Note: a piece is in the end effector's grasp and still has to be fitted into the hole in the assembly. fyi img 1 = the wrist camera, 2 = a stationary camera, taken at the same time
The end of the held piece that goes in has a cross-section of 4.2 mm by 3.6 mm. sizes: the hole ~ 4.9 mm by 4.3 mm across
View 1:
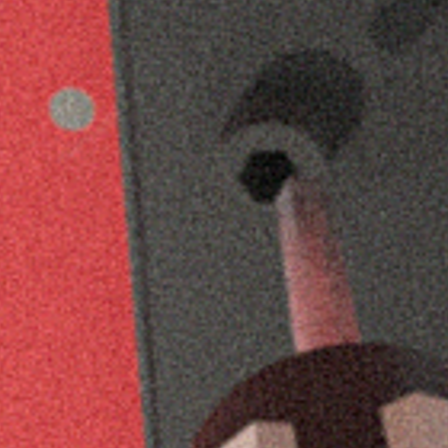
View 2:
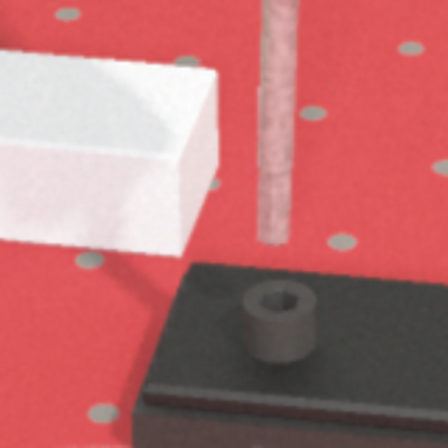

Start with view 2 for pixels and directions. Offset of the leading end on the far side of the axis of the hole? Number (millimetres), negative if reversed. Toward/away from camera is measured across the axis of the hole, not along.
3
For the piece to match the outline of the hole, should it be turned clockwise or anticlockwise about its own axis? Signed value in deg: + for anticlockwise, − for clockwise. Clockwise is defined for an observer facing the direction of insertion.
0
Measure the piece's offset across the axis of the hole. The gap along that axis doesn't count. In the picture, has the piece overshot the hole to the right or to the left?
It has overshot to the left.
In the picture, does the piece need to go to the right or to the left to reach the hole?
It needs to go to the right.
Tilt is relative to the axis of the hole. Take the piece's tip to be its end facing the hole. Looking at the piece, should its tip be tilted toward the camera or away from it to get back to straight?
away
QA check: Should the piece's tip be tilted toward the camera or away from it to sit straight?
The tip should be tilted 6° away from the camera.
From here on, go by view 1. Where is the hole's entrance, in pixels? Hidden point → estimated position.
(270, 176)
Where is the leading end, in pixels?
(303, 198)
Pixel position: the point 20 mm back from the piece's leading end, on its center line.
(325, 327)
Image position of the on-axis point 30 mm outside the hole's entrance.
(246, 364)
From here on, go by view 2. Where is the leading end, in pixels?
(273, 239)
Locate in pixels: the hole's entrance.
(279, 300)
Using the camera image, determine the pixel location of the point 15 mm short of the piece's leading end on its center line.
(276, 127)
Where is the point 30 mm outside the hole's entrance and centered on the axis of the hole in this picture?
(276, 87)
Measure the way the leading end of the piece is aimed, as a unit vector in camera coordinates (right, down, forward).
[-0.05, 0.91, 0.42]
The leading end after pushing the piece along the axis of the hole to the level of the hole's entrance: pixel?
(273, 286)
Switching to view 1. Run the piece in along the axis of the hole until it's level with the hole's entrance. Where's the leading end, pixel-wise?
(306, 161)
